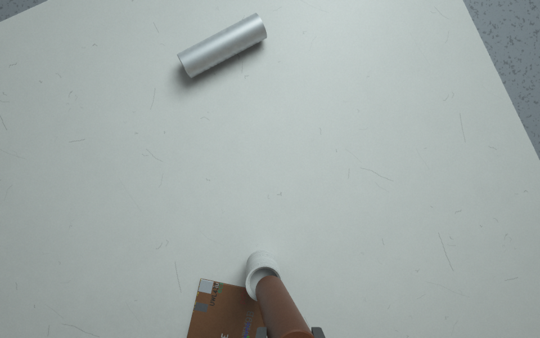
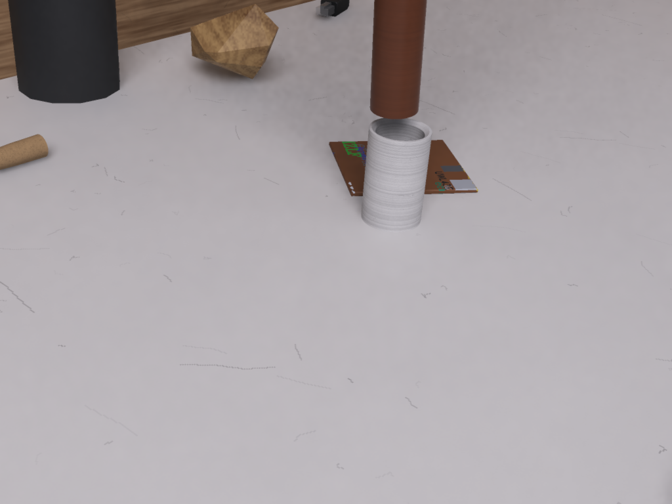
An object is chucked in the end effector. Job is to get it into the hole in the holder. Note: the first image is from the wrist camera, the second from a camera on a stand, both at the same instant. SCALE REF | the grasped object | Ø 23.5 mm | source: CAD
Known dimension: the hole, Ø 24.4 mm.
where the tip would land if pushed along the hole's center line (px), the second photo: [392, 128]
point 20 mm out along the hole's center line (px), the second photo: [404, 90]
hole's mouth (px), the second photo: [400, 129]
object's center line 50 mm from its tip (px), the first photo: [281, 317]
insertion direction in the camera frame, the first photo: [-0.07, 0.00, 1.00]
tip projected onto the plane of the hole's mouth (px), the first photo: [269, 285]
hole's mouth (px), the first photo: [264, 283]
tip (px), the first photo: [270, 290]
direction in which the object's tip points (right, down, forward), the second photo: [-0.01, 0.82, 0.57]
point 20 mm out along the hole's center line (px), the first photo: [265, 293]
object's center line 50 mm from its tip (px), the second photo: [400, 6]
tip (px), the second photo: [394, 108]
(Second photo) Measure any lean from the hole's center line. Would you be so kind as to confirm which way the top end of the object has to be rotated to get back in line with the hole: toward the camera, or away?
Away
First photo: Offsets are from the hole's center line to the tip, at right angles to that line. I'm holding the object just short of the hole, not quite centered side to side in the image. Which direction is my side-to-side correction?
Leftward.
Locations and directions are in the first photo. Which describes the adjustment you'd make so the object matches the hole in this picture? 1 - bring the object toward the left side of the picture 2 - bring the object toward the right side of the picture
1
